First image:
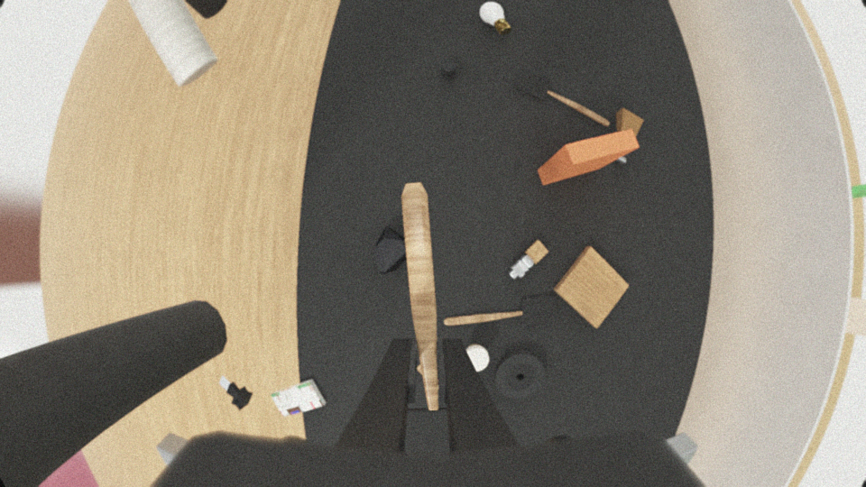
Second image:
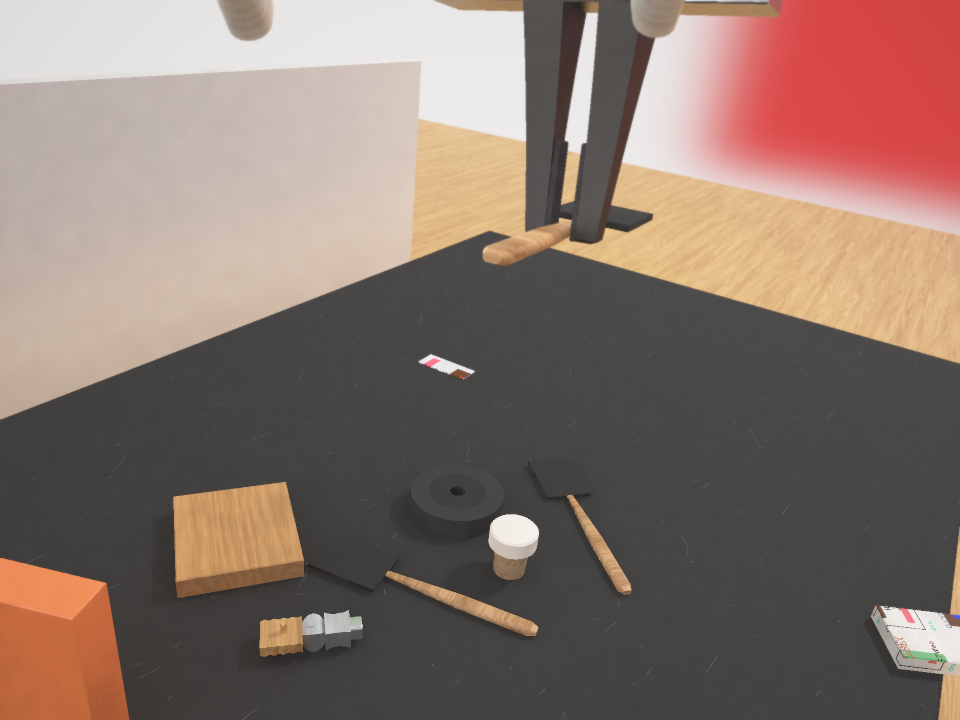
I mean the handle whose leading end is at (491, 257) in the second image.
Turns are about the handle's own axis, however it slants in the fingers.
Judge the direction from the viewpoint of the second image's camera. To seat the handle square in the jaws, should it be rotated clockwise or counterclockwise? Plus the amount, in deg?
4 deg counterclockwise
